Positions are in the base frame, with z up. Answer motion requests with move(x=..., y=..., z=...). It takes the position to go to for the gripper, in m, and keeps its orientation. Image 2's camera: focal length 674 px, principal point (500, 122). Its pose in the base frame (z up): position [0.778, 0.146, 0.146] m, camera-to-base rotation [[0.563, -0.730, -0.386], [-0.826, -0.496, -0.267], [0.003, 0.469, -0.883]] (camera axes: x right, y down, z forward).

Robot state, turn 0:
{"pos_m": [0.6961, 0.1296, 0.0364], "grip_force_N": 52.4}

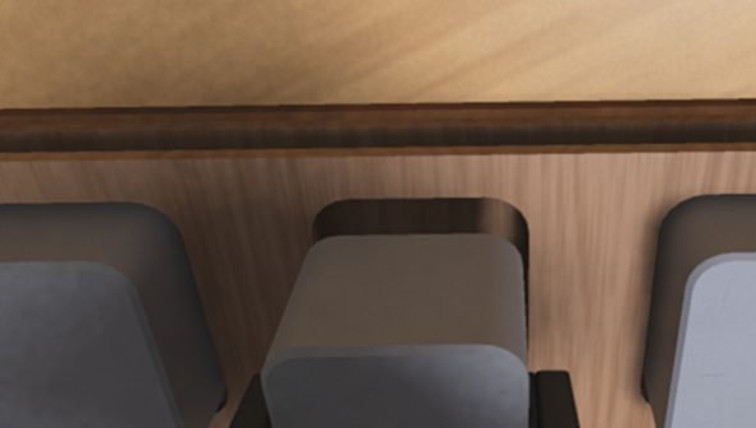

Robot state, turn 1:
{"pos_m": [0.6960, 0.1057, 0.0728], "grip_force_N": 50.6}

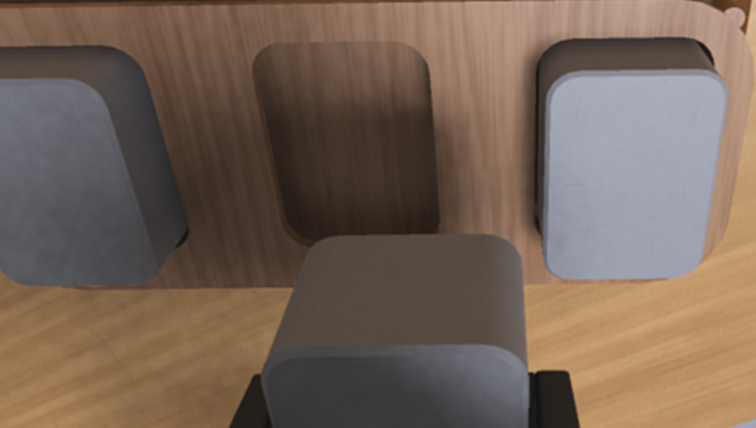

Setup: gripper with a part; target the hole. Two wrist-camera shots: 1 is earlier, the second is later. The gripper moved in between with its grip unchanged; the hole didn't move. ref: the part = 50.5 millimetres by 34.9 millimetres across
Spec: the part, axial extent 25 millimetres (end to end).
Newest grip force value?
50.6 N
